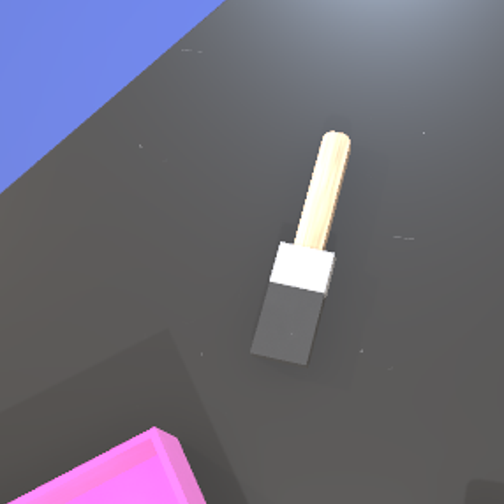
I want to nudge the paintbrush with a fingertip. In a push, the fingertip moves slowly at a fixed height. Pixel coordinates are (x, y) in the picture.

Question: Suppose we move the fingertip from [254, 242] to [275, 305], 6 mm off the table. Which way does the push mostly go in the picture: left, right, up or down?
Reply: down

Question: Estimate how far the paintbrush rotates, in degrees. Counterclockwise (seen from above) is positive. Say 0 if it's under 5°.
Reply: 11
